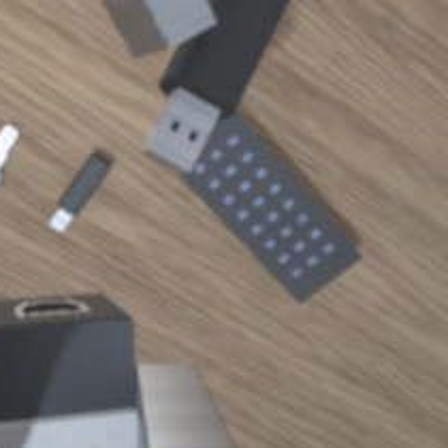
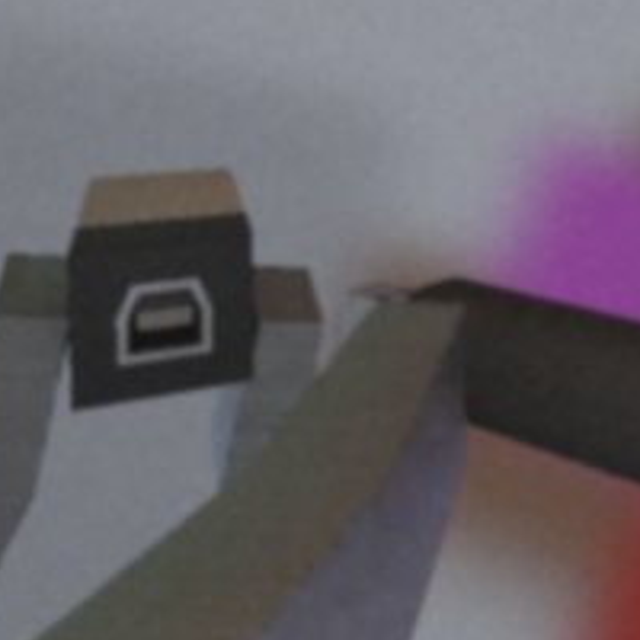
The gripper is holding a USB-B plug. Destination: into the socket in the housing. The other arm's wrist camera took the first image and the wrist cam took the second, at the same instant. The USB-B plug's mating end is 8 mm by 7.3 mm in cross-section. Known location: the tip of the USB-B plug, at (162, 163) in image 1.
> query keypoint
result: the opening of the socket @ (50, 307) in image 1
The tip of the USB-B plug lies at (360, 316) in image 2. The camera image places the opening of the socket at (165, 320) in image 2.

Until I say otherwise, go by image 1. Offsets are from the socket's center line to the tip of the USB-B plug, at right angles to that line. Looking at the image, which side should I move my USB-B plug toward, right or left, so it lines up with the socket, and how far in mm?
Left, 19 mm

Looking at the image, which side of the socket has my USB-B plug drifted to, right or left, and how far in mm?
Right, 19 mm

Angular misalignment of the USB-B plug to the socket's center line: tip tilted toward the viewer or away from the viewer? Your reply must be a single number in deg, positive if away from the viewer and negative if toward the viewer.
-7.5

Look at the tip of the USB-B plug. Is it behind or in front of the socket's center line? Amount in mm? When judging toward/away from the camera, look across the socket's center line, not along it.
9 mm behind

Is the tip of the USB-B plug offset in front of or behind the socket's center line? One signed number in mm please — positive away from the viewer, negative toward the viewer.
9
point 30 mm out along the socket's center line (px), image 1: (44, 114)
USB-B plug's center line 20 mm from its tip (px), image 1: (213, 61)
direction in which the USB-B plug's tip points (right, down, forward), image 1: [-0.45, 0.88, -0.13]
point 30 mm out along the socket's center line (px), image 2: (167, 417)
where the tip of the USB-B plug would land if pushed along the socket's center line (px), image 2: (330, 264)
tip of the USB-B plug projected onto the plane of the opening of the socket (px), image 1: (167, 293)
